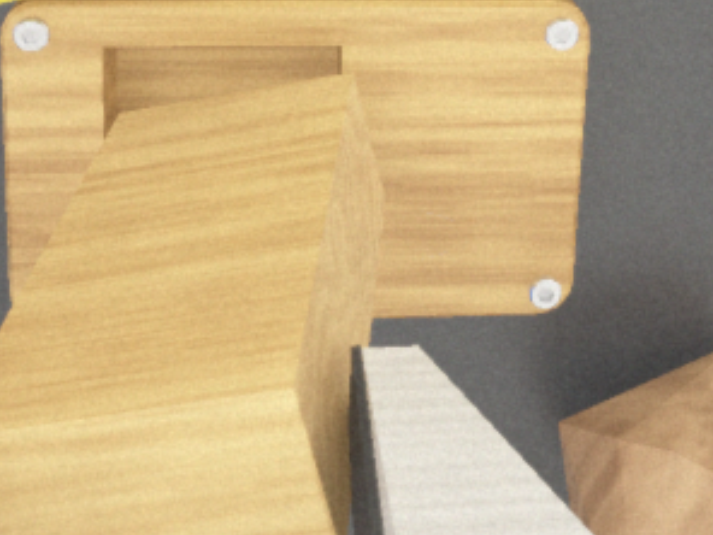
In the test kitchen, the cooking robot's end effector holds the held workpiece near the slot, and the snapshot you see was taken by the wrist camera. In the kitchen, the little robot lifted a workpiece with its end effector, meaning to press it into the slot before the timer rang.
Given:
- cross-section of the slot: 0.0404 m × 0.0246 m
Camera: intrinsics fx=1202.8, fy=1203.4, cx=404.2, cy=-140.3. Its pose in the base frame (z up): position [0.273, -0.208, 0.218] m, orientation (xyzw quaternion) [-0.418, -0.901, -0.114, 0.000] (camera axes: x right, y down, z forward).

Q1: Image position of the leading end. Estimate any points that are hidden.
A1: [253, 154]
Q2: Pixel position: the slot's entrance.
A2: [223, 114]
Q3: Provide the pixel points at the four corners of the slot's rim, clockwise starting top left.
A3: [101, 46], [342, 46], [339, 178], [104, 182]
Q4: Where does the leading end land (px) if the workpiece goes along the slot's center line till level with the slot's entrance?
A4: [254, 130]
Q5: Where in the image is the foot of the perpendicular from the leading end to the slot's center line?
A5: [220, 137]
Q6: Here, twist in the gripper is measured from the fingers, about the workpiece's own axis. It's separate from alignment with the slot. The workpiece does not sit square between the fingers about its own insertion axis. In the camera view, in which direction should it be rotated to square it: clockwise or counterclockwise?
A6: Clockwise
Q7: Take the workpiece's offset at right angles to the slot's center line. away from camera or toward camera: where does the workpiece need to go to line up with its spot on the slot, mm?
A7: toward camera, 2.6 mm
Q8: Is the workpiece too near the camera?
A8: No
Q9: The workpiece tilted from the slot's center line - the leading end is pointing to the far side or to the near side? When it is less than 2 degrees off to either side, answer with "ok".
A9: near side
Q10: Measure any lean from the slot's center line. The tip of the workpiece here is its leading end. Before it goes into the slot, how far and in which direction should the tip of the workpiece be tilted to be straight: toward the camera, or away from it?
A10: 6° away from the camera
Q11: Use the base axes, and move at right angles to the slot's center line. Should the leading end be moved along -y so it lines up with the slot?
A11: yes
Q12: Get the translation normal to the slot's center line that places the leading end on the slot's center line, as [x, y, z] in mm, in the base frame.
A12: [1.0, -6.2, 0.0]
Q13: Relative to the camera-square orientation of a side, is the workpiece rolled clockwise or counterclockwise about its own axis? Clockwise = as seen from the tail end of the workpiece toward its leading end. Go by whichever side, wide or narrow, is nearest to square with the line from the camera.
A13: counterclockwise
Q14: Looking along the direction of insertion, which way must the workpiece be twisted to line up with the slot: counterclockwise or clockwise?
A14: clockwise
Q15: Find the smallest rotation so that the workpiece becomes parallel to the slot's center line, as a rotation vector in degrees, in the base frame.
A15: [-3, -9, 0]
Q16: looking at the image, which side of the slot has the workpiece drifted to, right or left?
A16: right
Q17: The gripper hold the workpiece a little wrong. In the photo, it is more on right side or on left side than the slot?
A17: Right side
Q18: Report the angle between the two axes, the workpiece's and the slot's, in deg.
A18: 10 degrees
